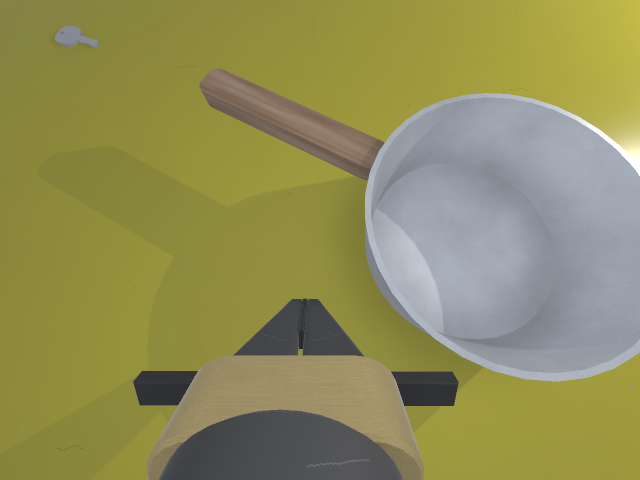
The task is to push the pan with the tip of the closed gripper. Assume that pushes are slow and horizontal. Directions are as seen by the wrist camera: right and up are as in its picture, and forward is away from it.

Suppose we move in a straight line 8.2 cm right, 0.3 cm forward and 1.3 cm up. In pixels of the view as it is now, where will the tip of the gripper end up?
(438, 284)

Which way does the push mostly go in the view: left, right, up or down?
right

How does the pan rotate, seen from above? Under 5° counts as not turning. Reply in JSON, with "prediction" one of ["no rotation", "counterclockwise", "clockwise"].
{"prediction": "counterclockwise"}

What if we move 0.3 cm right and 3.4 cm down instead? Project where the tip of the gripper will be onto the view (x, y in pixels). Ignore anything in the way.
(309, 363)

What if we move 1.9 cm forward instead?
(306, 299)
